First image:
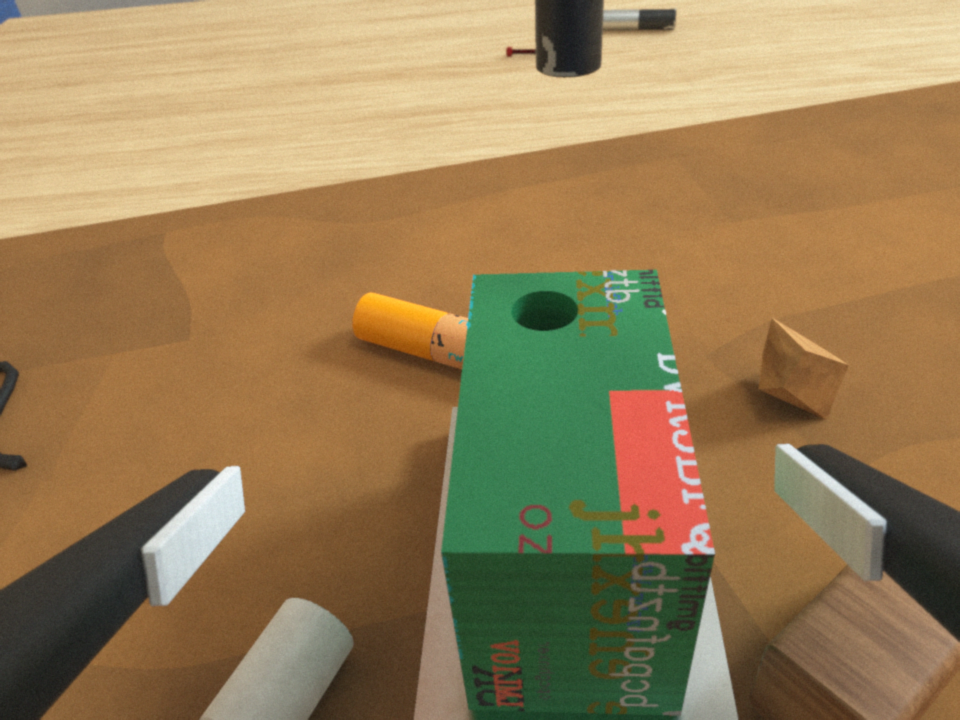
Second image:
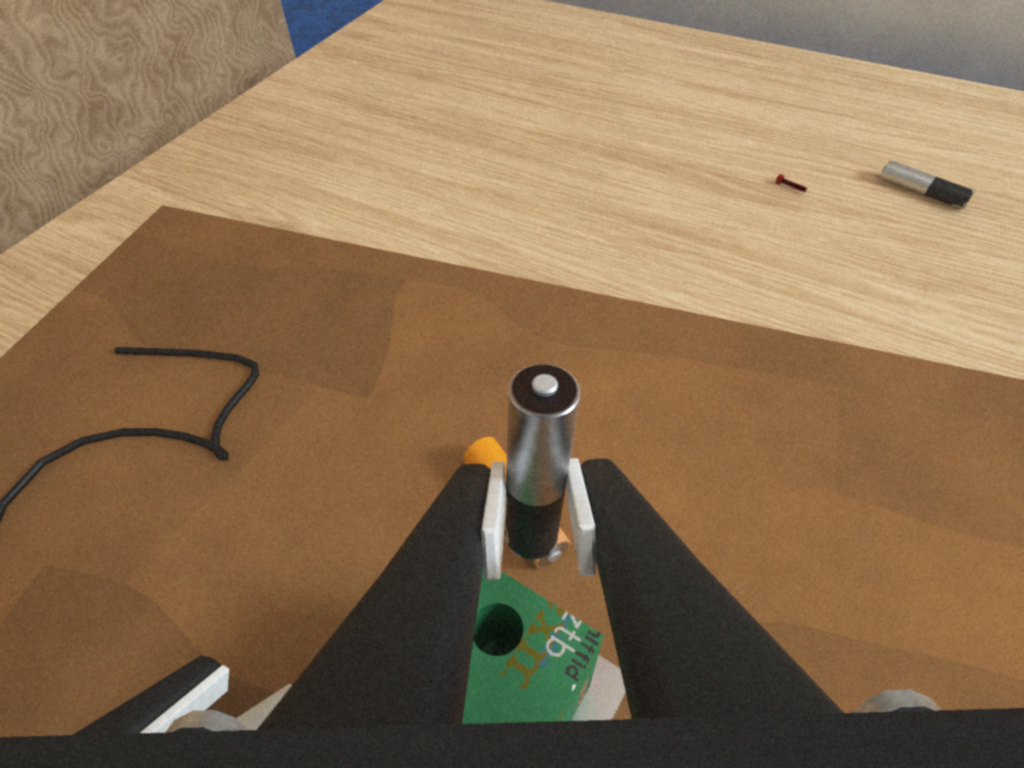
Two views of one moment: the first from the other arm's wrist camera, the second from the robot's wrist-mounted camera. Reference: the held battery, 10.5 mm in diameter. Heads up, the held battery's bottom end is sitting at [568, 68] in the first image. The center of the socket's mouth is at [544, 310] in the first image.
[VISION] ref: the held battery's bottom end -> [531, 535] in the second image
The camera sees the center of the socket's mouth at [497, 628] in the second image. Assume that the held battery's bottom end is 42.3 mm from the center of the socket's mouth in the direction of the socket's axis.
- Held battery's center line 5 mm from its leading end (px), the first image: [568, 35]
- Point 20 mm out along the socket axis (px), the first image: [542, 216]
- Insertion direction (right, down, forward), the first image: [0.07, 0.76, 0.65]
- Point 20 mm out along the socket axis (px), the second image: [494, 598]
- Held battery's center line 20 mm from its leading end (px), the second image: [536, 479]
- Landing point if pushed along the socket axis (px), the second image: [530, 612]
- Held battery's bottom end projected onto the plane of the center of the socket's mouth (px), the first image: [567, 286]
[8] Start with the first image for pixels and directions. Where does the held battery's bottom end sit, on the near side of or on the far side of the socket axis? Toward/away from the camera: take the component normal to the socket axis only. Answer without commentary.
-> Far side
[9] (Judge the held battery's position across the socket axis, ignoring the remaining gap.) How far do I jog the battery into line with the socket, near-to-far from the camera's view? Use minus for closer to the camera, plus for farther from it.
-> -7.8 mm
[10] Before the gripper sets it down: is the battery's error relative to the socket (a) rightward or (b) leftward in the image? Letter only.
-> a
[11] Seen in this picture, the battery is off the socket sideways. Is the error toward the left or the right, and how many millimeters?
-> Toward the right, 4.5 mm
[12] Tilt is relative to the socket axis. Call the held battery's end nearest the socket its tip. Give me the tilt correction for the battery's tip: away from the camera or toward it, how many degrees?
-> Away from the camera, 3°
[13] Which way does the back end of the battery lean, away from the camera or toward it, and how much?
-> Away from the camera, 3 degrees.
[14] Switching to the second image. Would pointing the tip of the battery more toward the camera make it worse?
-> Yes
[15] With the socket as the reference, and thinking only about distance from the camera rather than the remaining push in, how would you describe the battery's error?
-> Further from the camera than the target
